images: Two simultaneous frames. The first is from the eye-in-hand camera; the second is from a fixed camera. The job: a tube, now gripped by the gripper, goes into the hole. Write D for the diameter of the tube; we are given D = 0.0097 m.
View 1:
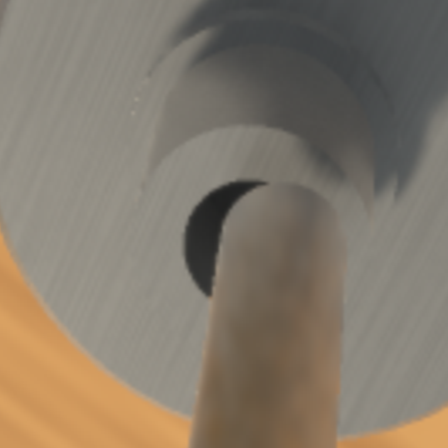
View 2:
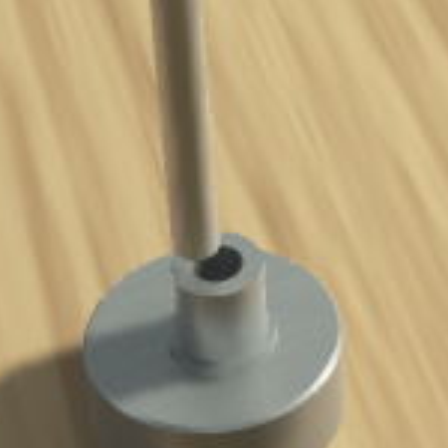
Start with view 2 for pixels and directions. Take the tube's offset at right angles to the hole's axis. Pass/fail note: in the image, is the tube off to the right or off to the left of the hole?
Off to the left
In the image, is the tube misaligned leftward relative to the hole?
Yes
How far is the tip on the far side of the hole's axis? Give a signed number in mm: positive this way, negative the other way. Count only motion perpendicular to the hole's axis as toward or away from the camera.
-0.3
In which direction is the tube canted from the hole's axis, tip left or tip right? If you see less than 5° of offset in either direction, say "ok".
ok
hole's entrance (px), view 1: (251, 248)
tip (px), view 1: (283, 246)
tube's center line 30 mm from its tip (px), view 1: (265, 424)
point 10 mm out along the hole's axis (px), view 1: (244, 301)
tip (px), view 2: (195, 244)
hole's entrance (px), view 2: (216, 263)
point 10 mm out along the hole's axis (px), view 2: (213, 227)
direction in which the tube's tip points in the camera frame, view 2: [0.00, 0.82, 0.57]
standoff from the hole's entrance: 6.1 mm
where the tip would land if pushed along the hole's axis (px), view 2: (197, 266)
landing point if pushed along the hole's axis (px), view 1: (287, 215)
